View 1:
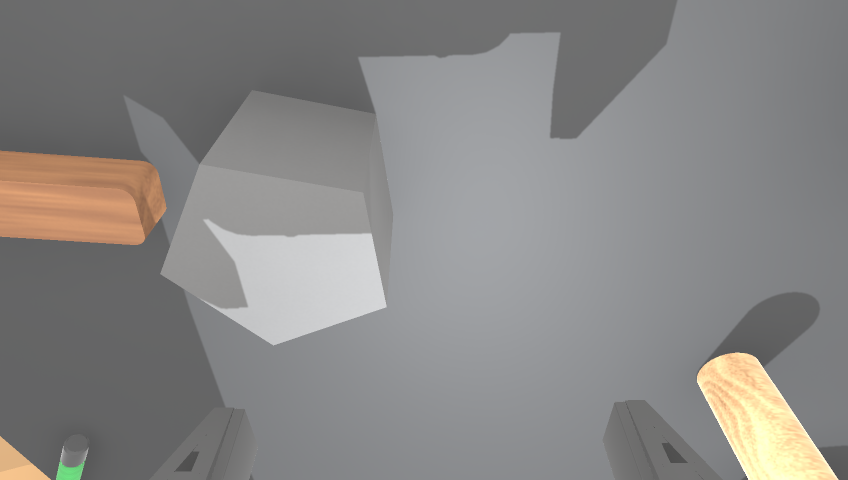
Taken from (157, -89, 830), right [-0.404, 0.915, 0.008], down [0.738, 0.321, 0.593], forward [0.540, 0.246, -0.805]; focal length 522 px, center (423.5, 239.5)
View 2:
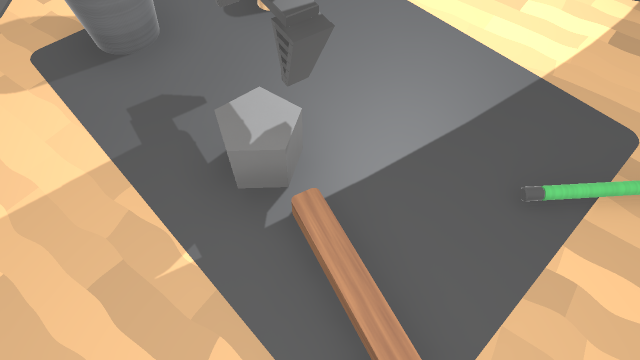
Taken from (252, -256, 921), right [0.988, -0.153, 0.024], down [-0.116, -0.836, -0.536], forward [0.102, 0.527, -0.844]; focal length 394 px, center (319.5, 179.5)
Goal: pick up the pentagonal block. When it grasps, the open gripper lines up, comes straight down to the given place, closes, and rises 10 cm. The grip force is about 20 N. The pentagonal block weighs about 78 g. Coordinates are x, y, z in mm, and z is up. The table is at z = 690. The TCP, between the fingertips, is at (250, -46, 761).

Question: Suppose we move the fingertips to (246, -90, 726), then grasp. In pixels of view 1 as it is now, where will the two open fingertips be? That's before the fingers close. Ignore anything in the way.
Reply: (117, 257) and (431, 251)

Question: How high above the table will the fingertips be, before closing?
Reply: 36 mm

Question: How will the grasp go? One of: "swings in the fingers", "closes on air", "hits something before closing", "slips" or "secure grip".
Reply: secure grip

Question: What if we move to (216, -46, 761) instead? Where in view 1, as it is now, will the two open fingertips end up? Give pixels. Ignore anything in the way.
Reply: (293, 327) and (715, 320)

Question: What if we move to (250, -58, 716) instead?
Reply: (250, 278) and (526, 273)

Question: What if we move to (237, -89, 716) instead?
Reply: (144, 208) and (448, 202)

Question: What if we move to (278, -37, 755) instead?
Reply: (267, 473) and (565, 468)

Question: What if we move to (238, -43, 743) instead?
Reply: (293, 337) and (623, 331)

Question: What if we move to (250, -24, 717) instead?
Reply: (363, 314) and (626, 310)
